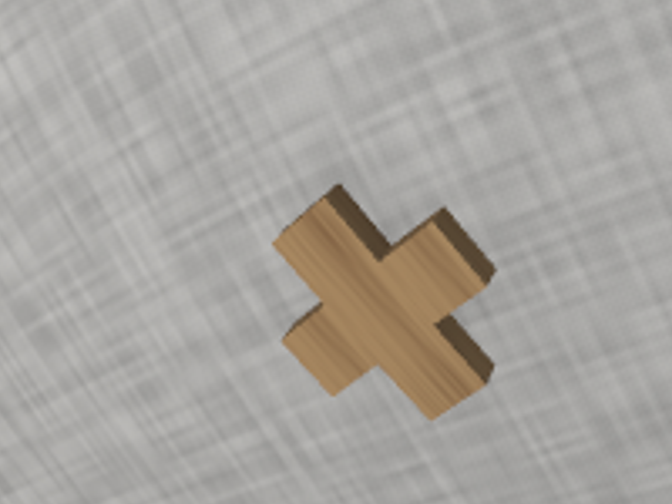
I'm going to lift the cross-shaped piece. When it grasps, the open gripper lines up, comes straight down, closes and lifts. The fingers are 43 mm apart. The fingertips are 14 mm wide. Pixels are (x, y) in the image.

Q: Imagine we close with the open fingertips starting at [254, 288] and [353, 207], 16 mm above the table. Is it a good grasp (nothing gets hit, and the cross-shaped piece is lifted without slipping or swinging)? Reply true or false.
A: false
